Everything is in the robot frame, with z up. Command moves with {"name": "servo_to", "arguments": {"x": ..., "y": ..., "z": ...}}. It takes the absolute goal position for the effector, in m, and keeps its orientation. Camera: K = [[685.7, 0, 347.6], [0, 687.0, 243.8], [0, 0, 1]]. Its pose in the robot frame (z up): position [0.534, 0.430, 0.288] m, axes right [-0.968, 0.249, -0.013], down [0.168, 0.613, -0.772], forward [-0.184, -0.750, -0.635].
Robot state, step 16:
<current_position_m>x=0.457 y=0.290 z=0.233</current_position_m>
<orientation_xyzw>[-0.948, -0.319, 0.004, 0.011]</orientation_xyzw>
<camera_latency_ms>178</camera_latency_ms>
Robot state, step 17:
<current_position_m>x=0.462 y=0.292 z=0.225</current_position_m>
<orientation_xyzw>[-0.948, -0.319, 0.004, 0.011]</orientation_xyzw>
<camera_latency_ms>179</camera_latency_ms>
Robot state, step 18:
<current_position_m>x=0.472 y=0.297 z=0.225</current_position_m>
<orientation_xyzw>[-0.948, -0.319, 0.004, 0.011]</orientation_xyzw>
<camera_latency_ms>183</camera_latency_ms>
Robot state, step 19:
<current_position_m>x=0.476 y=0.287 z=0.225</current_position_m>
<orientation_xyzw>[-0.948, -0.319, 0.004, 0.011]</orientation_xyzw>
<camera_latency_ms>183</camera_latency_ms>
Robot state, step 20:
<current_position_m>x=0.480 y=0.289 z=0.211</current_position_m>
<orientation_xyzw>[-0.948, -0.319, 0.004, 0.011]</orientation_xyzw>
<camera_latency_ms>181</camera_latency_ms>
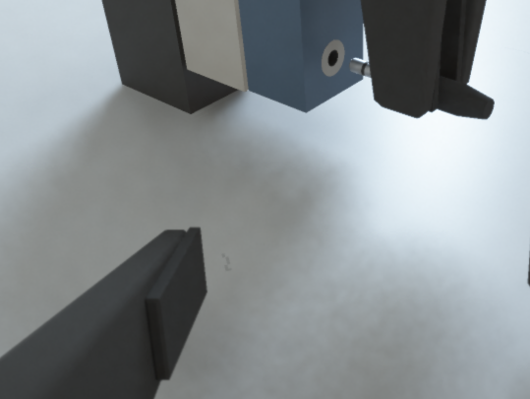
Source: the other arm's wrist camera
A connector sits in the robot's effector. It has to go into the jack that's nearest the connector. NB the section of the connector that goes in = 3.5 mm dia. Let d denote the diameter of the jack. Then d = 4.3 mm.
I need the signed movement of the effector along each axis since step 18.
x=0.008 y=-0.008 z=-0.014

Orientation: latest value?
[-0.948, -0.319, 0.004, 0.011]

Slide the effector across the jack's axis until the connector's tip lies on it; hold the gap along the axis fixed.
{"name": "servo_to", "arguments": {"x": 0.480, "y": 0.289, "z": 0.211}}
